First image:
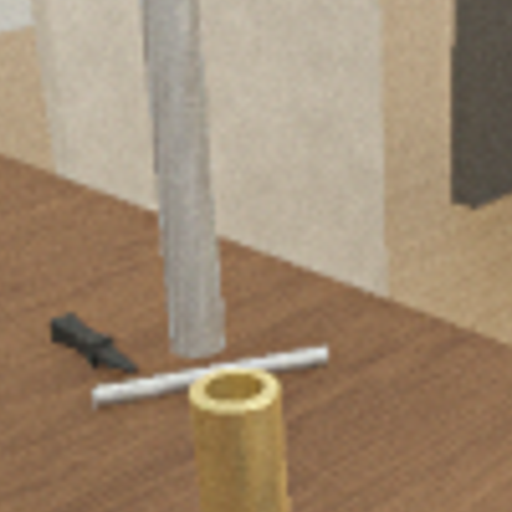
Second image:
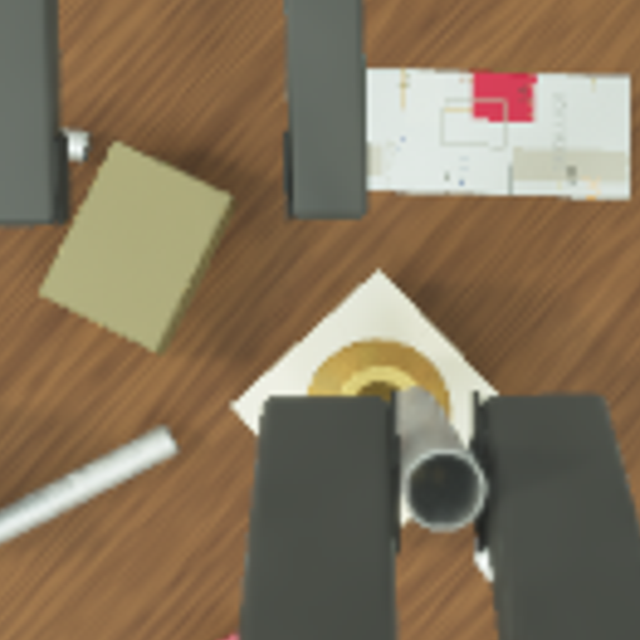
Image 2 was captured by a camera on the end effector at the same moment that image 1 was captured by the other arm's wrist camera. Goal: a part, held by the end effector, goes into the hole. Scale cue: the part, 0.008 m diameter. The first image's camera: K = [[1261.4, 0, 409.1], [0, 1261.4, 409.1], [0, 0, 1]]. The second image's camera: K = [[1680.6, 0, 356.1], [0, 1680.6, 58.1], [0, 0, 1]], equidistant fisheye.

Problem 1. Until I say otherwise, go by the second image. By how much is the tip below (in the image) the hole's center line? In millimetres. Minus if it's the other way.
0.3
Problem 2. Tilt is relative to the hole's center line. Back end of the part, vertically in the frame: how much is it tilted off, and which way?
4°, down
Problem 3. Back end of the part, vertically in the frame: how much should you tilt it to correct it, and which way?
4°, up
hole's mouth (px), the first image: (234, 387)
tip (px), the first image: (198, 347)
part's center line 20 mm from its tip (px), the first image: (187, 218)
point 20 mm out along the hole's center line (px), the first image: (223, 266)
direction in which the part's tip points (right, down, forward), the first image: [0.01, 0.90, 0.43]
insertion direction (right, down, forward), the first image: [0.01, 0.87, 0.49]
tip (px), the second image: (414, 412)
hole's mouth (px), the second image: (380, 411)
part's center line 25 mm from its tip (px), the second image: (419, 427)
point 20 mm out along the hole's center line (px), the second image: (382, 411)
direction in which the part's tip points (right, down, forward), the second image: [0.00, 0.13, 0.99]
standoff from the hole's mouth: 6.7 mm
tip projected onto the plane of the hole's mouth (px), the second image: (412, 412)
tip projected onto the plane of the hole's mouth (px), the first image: (202, 386)
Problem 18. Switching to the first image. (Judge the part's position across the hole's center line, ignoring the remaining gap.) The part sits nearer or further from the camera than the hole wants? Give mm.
Further, 1.3 mm.
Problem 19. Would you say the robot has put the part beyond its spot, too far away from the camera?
Yes
